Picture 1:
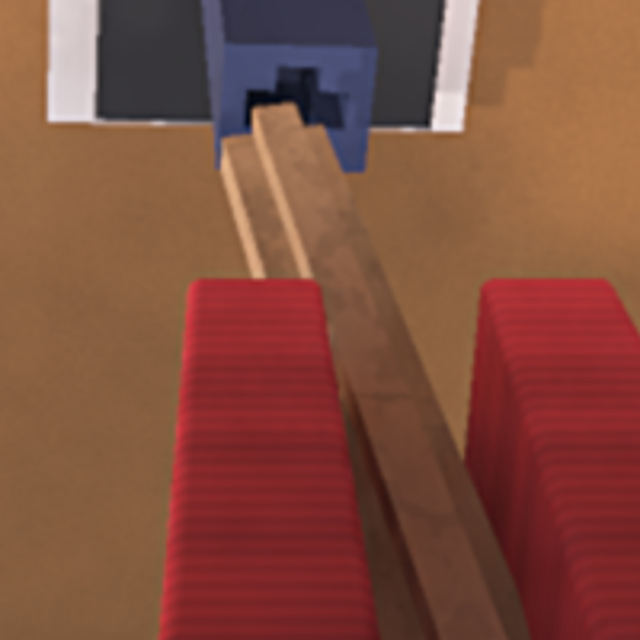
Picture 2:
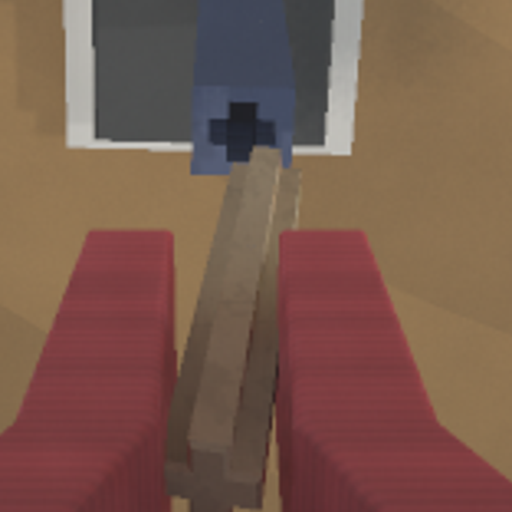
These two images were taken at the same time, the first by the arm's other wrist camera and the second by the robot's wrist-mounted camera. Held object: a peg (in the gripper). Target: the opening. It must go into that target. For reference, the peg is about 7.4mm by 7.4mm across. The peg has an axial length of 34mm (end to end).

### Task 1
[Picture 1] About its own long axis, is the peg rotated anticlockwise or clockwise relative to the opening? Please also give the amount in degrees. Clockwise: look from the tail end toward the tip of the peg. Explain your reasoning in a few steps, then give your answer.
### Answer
Across its tip, its midline runs from (220, 150) to (320, 137)
Matched to the opening, that would run from (220, 149) to (320, 139)
So it's rolled about 2° anticlockwise
Answer: 2 deg anticlockwise
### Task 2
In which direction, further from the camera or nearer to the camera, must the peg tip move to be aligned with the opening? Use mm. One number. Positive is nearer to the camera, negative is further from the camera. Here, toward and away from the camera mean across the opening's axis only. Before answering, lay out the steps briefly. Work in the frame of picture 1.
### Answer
Picture 1: tip at (270, 144), opening at (295, 109)
Picture 2: tip at (267, 175), opening at (242, 132)
Let g be the gap along the axis, d the offset away from picture 1's camera, and s the offset to the right in picture 1
s ≈ -2.2 mm
In picture 1 it looks 2.0 mm out along the axis: 0.67 g + 0.75 d + 0.01 s = 2.0
In picture 2 it looks 4.5 mm out along the axis: 0.56 g - 0.82 d + 0.11 s = 4.5
Solving: g = 5.4 mm, d = -2.1 mm
Answer: -2.1
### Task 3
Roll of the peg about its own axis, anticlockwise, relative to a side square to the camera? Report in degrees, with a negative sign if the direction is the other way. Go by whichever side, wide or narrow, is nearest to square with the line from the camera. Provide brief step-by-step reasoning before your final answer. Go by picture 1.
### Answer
Across its tip, its midline runs from (220, 150) to (320, 137)
Square to the camera, that would run from (222, 163) to (318, 125)
So it's rolled about 18° clockwise
Answer: -18
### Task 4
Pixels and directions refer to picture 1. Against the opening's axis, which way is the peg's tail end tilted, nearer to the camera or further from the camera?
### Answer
Further
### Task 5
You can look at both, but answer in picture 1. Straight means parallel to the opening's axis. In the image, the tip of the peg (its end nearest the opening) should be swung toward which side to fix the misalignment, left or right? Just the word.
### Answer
right
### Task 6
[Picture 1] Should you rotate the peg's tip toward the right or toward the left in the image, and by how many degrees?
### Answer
Toward the right, 9°
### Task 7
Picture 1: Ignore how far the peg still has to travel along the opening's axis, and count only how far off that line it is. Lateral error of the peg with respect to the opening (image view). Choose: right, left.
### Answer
Left
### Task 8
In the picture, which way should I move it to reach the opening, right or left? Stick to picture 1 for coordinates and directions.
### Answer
right
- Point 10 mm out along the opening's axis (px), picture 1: (315, 217)
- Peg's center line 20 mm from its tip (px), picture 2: (239, 322)
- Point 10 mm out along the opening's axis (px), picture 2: (244, 191)
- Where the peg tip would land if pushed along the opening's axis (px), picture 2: (264, 145)
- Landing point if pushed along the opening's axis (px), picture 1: (262, 90)
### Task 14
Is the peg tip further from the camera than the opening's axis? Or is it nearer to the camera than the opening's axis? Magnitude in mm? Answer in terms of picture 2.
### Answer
1.8 mm further
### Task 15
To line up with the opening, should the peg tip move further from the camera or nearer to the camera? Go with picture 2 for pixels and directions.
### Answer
Nearer
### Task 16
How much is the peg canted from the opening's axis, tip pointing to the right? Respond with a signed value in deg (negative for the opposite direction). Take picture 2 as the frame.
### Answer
9
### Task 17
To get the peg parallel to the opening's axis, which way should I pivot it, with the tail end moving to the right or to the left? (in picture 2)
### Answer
Right
